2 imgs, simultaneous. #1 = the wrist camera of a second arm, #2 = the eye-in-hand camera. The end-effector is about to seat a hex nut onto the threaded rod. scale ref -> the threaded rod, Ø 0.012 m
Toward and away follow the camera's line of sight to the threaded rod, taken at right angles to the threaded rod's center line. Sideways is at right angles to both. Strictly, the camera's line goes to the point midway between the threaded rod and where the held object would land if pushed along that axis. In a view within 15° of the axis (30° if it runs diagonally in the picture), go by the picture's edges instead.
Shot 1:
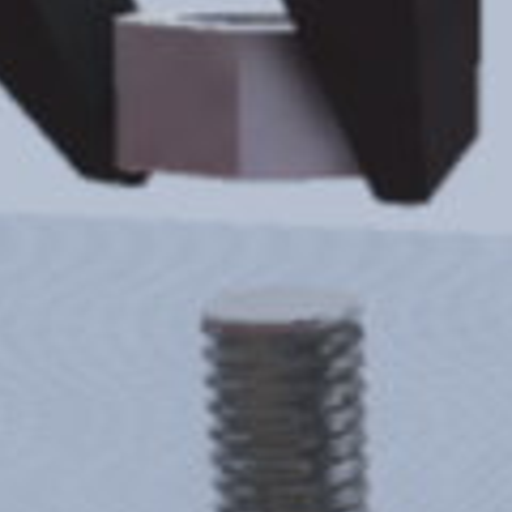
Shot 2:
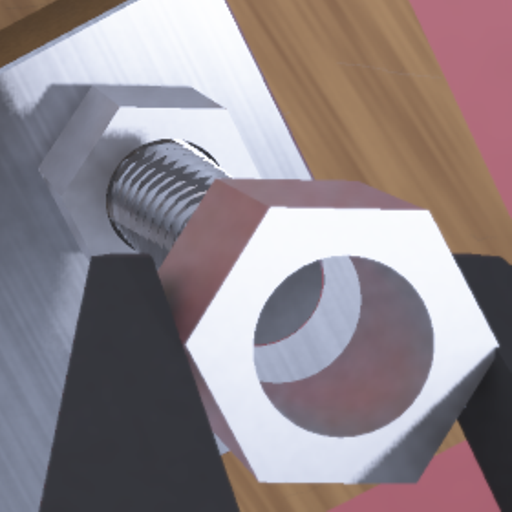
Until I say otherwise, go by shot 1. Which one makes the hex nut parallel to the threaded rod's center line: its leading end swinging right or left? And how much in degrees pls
3 degrees right

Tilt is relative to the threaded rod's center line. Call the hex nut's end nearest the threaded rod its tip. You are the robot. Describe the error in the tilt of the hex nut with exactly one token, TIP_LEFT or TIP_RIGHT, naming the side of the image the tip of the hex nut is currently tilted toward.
TIP_LEFT

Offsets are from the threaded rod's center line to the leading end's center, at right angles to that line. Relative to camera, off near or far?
Far

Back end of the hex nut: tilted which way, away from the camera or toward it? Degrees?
Away from the camera, 5°

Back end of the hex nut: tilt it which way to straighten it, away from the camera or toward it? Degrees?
Toward the camera, 5°
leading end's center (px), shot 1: (266, 164)
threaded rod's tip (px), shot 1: (280, 303)
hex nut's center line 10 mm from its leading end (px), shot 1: (266, 22)
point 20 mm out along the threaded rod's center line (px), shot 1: (265, 20)
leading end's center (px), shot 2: (279, 301)
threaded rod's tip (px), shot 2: (259, 284)
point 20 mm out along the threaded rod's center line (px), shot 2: (381, 396)
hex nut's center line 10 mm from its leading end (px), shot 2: (342, 345)
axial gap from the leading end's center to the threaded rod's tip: 9.3 mm
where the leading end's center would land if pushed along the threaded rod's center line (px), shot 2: (232, 257)
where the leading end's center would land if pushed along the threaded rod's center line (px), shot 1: (273, 292)

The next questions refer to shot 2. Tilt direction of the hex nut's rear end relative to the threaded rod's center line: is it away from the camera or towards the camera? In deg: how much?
4 degrees towards

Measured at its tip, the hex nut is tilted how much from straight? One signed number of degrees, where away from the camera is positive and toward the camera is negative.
+4°

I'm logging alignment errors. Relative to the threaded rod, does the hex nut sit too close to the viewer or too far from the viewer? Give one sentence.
It sits too close to the viewer.

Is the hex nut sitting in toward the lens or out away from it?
in
